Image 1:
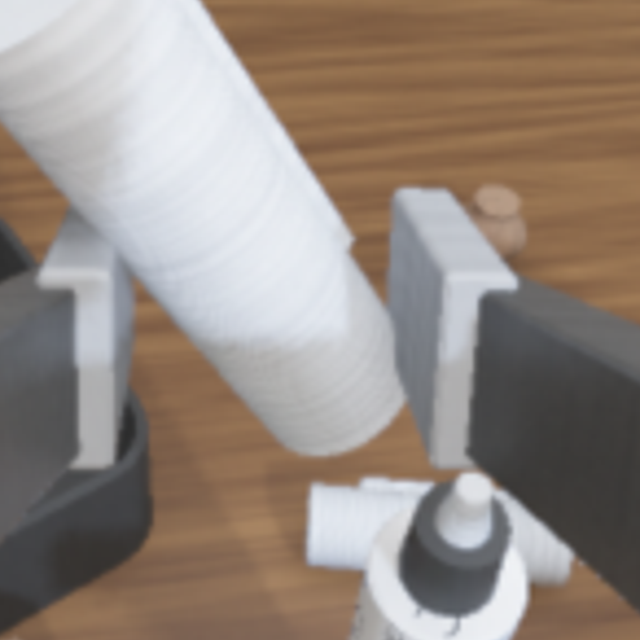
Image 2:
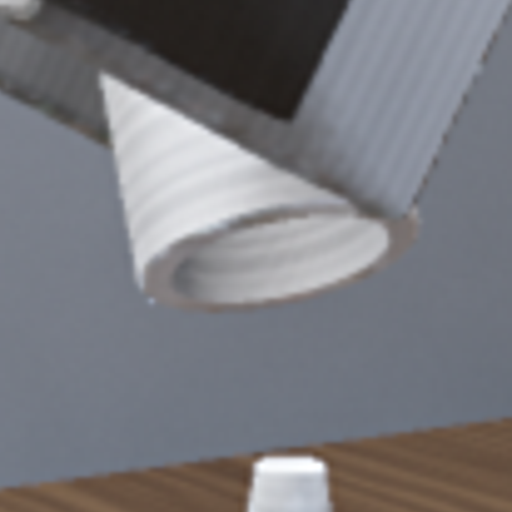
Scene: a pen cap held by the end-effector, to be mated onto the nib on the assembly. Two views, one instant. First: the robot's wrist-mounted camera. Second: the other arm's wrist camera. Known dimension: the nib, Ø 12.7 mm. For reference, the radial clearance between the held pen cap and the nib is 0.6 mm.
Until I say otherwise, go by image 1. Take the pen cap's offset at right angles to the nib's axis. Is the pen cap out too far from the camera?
Yes
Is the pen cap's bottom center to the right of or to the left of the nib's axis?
left
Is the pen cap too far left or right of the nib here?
left
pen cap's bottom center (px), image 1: [338, 385]
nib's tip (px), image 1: [474, 487]
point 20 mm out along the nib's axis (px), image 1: [510, 378]
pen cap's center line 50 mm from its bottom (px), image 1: [81, 49]
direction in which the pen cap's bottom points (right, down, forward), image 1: [0.48, 0.64, 0.60]
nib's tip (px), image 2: [290, 465]
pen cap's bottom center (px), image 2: [279, 261]
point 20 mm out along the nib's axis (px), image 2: [297, 111]
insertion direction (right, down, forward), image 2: [0.02, 0.96, 0.26]
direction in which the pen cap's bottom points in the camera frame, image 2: [0.15, 0.96, -0.24]
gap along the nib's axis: 9.3 mm
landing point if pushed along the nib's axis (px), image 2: [276, 406]
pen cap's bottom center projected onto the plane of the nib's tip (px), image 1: [331, 434]
